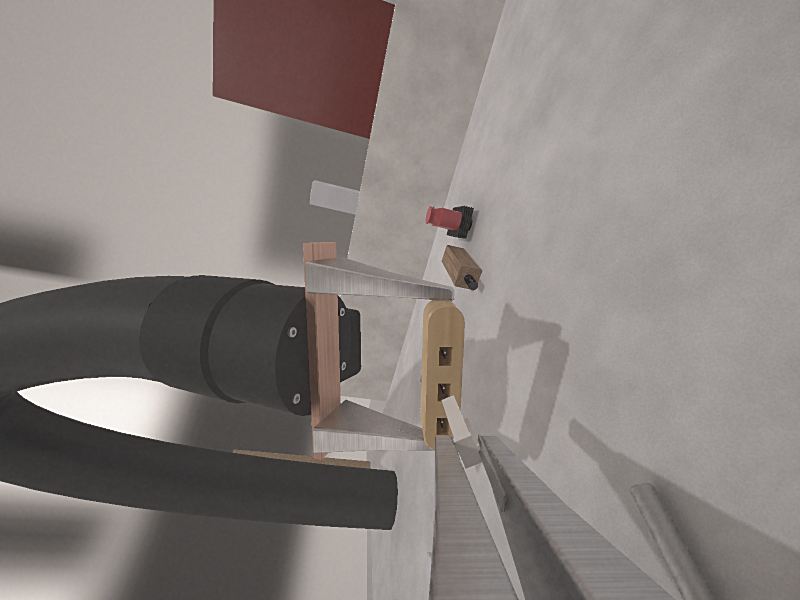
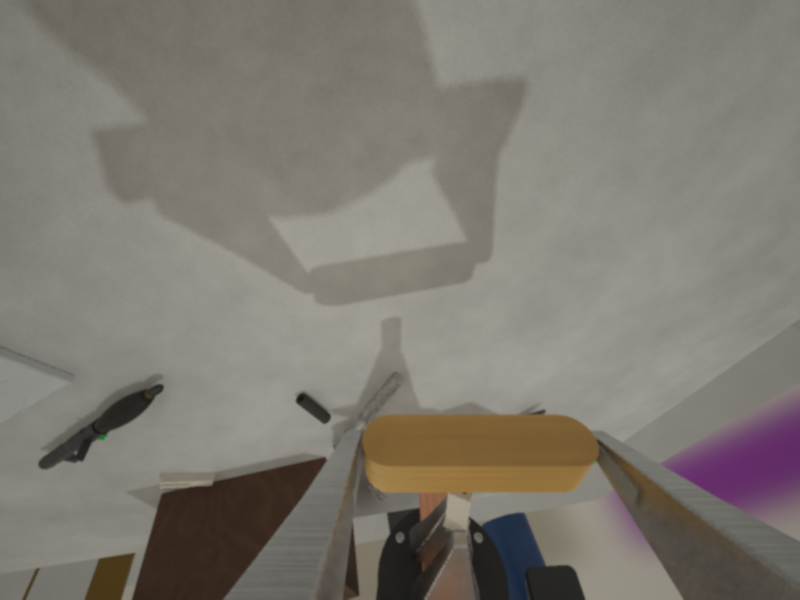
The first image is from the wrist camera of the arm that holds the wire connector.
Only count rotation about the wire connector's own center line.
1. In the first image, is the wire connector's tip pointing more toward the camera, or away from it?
Away
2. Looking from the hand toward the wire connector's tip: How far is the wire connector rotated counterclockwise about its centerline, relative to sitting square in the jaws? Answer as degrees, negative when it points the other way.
+24
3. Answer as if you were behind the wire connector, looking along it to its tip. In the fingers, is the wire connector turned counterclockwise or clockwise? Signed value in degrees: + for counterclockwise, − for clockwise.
+24
